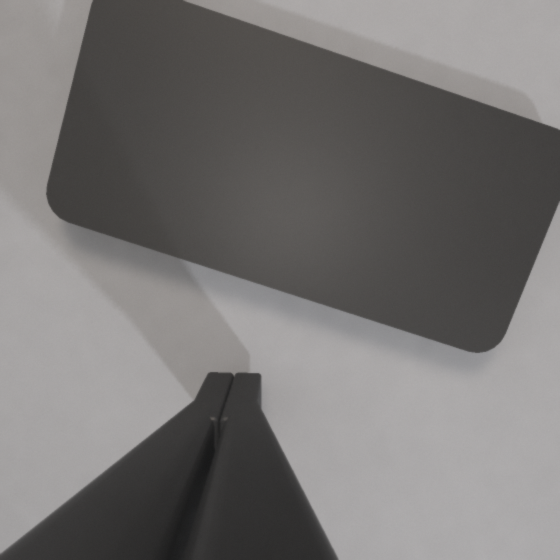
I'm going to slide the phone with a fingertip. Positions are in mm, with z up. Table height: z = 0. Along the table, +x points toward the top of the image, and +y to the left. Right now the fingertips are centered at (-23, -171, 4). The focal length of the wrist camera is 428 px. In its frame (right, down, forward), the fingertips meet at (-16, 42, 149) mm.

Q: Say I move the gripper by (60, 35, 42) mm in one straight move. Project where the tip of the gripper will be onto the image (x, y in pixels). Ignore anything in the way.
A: (60, 229)

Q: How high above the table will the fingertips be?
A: 47 mm

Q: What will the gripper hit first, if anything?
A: Nothing

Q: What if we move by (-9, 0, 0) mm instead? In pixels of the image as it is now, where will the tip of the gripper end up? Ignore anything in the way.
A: (235, 425)
